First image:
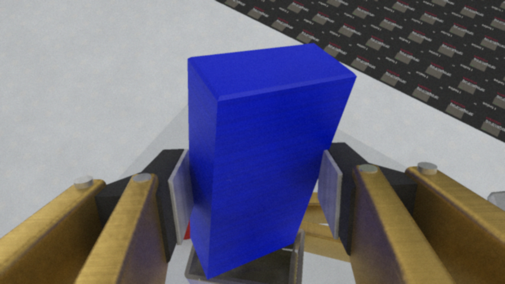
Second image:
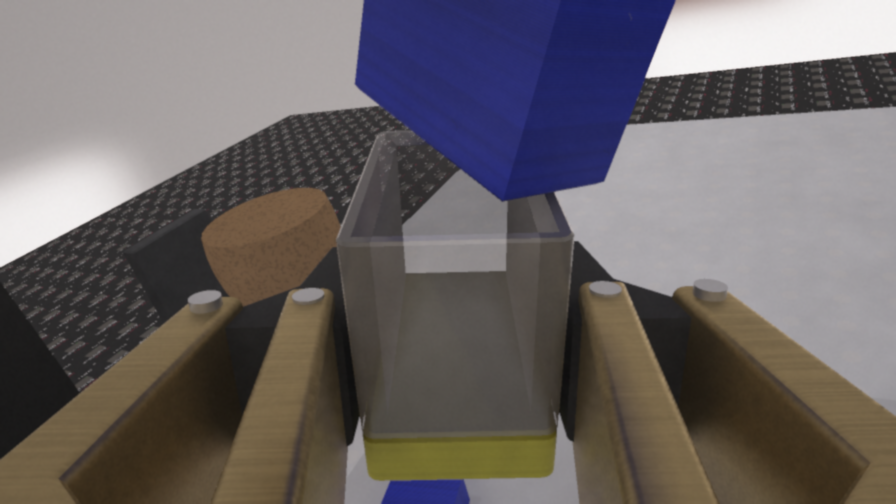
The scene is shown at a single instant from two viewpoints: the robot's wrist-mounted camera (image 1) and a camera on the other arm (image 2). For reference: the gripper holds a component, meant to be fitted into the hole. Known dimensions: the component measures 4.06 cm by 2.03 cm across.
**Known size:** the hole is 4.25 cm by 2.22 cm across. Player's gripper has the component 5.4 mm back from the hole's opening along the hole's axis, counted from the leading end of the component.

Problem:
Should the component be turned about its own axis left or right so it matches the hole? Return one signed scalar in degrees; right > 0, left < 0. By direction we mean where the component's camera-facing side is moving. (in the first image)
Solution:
-36
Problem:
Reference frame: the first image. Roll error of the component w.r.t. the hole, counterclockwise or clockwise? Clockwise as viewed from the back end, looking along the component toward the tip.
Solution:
counterclockwise
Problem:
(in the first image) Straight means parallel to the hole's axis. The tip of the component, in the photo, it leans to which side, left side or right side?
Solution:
left
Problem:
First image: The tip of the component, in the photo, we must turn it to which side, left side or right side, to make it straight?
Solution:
right
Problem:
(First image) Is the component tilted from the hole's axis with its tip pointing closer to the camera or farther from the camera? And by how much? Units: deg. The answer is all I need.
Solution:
11° closer
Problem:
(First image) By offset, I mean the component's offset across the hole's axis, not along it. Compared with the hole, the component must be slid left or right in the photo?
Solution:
Right
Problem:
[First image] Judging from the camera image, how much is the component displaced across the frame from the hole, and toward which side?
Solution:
1.4 mm toward the left
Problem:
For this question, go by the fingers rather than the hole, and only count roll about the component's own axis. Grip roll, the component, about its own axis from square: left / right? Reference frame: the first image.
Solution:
right
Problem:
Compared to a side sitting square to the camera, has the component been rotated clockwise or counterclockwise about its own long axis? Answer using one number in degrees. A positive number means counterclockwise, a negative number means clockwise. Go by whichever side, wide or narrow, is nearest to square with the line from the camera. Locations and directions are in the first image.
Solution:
35
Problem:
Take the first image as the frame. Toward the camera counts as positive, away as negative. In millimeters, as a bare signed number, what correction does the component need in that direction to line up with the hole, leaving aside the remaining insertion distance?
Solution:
3.2
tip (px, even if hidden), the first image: [242, 241]
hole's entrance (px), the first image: [246, 252]
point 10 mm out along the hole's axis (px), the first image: [246, 244]
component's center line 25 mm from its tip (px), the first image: [248, 206]
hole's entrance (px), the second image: [453, 171]
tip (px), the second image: [469, 133]
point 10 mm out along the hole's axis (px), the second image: [451, 109]
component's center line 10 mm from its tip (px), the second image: [483, 72]
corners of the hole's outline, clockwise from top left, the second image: [395, 135], [509, 132], [541, 225], [368, 229]
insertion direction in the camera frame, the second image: [0.03, 0.88, 0.47]
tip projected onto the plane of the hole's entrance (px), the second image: [469, 166]
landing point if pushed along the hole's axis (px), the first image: [242, 245]
